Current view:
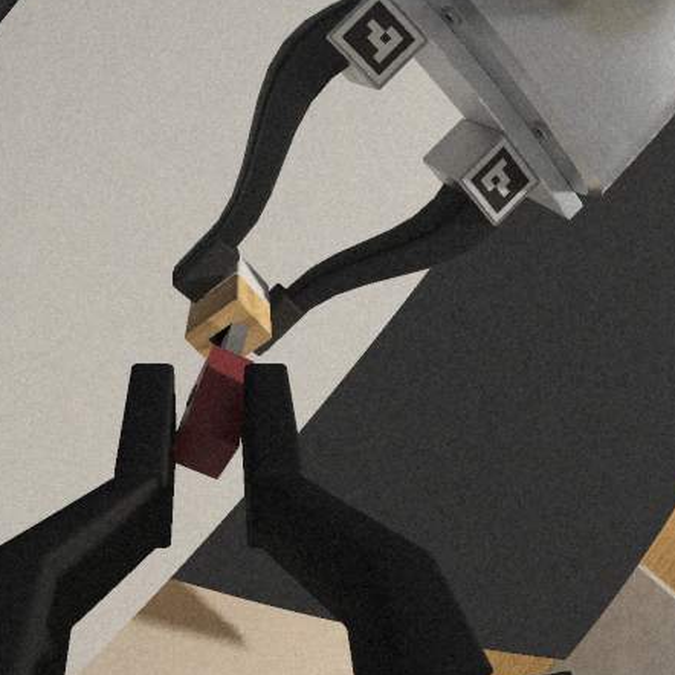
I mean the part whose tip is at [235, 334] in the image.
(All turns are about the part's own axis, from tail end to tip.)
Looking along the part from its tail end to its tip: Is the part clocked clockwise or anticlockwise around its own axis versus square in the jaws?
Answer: clockwise
